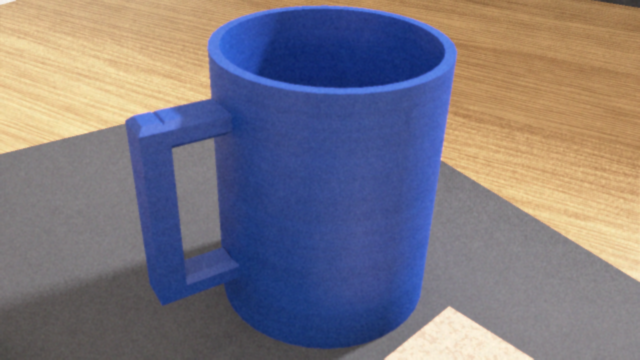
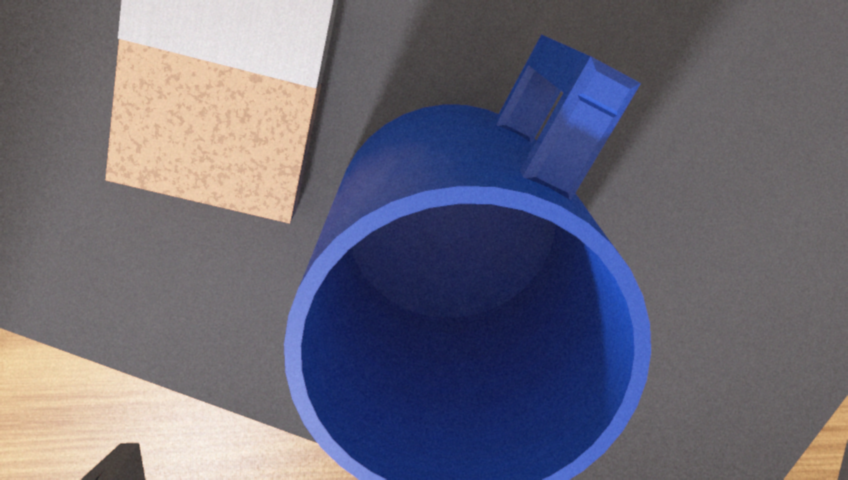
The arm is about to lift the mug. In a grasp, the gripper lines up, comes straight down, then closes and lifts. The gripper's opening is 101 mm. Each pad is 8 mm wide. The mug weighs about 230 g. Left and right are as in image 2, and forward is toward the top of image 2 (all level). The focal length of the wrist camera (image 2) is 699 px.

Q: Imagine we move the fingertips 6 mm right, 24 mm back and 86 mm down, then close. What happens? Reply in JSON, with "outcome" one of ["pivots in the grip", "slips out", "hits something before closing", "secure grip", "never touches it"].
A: {"outcome": "secure grip"}

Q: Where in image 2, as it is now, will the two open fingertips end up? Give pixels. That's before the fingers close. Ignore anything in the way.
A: (295, 333) and (666, 331)

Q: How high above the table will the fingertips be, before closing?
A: 59 mm

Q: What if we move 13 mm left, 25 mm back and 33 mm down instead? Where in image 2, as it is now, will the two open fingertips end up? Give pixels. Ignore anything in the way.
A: (157, 460) and (657, 458)
